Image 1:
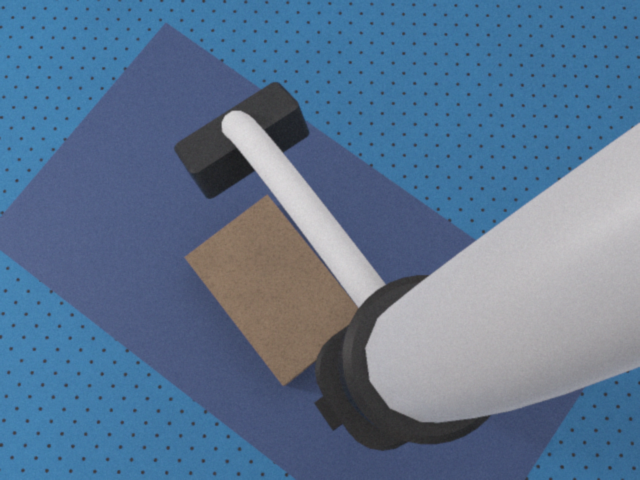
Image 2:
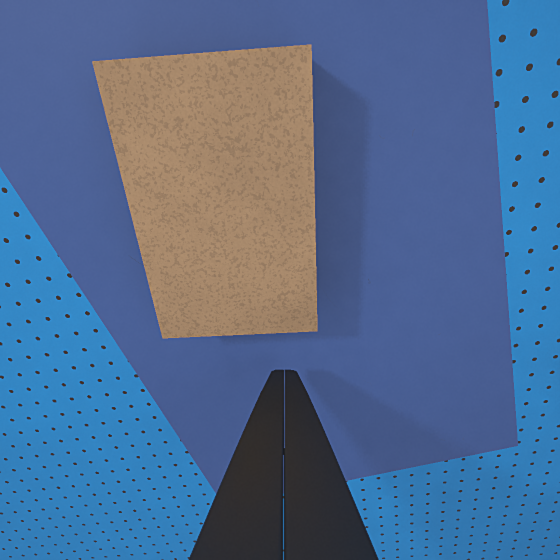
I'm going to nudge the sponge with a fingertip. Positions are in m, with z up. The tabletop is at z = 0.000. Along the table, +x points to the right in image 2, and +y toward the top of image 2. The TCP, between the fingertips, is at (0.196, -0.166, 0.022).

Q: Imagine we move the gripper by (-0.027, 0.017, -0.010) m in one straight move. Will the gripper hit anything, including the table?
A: No.

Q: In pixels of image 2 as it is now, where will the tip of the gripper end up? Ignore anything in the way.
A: (232, 332)

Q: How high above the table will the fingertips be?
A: 0.012 m

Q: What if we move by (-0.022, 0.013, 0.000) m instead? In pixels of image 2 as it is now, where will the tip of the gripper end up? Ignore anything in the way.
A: (240, 352)
